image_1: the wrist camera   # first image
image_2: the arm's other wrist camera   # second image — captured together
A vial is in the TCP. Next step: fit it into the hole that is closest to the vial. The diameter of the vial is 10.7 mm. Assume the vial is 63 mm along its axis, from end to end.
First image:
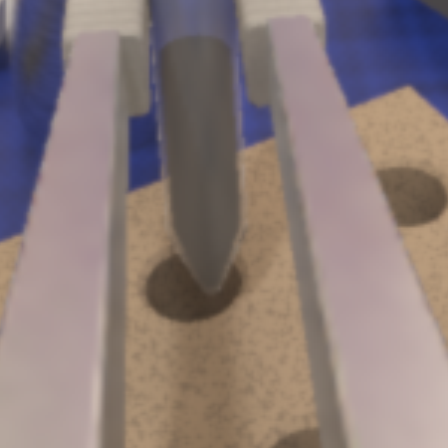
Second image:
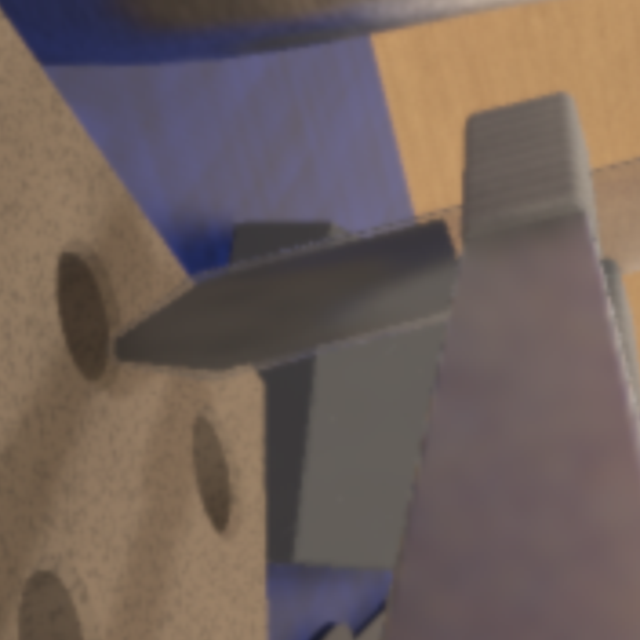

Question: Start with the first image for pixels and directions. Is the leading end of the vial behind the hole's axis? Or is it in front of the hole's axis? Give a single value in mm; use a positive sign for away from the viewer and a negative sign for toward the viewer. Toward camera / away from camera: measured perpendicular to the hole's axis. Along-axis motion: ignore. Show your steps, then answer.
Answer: The first image: tip at (210, 286), hole at (192, 278)
The second image: tip at (111, 352), hole at (90, 313)
Let g be the gap along the axis, d the offset away from the first image's camera, and s the offset to the right in the first image
s ≈ 2.3 mm
In the first image it looks -1.3 mm out along the axis: 0.74 g + 0.67 d - 0.01 s = -1.3
In the second image it looks 1.1 mm out along the axis: 0.93 g + 0.32 d + 0.19 s = 1.1
Solving: g = 2.2 mm, d = -4.3 mm
Final answer: -4.3
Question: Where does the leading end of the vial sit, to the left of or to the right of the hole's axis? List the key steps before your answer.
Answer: Tip at (210, 286), hole at (192, 278)
Gap along the axis ≈ 2.2 mm
Pushed straight in, it lands at (212, 299)
Its miss has a component of 17.3 px to the right
Scale that way ≈ 7.39 px/mm
Offset = 17.3 / 7.39 = 2.3 mm
Final answer: right
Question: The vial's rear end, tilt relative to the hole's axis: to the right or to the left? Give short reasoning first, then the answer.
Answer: Tip at (210, 286)
30 mm back along its center line: (197, 91)
If it were straight, that would be at (189, 95)
The difference has a component of 9.0 px to the right
At about 7.95 px/mm, that's 9.0 / 7.95 = 1.1 mm
Its rear end leans asin(1.1 / 30) = 2° that way, so its tip points to the left
Final answer: right
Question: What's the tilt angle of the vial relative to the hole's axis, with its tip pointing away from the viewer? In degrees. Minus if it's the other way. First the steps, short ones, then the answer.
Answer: Tip at (210, 286)
30 mm back along its center line: (197, 91)
If it were straight, that would be at (189, 95)
The difference has a component of 2.3 px away from the viewer
At about 4.68 px/mm, that's 2.3 / 4.68 = 0.5 mm
Its rear end leans asin(0.5 / 30) = 1° that way, so its tip points toward the viewer
Final answer: -1
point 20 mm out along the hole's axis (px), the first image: (178, 156)
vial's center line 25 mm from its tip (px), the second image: (352, 288)
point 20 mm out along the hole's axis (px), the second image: (277, 259)
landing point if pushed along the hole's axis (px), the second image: (90, 358)
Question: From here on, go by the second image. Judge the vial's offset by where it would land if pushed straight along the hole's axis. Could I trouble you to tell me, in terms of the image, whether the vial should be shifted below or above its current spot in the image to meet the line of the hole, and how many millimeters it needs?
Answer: Above, 4.3 mm
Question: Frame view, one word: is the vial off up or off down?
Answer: down
